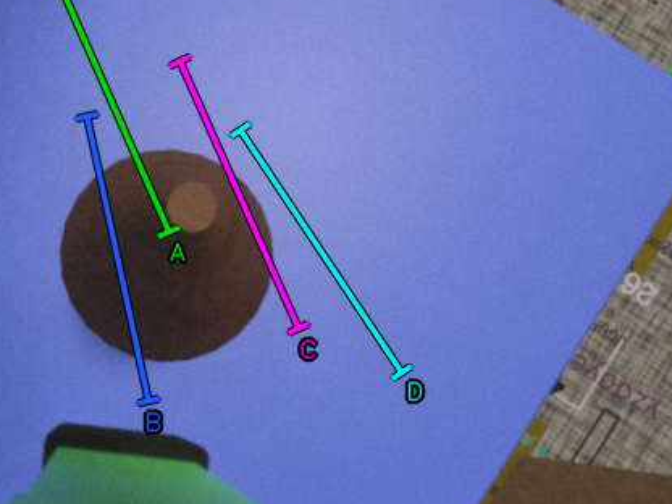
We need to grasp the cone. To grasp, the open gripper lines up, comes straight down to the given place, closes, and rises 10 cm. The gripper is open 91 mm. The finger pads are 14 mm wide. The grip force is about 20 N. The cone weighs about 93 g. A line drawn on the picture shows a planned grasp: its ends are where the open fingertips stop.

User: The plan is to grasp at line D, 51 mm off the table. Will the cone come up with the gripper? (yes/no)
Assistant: no
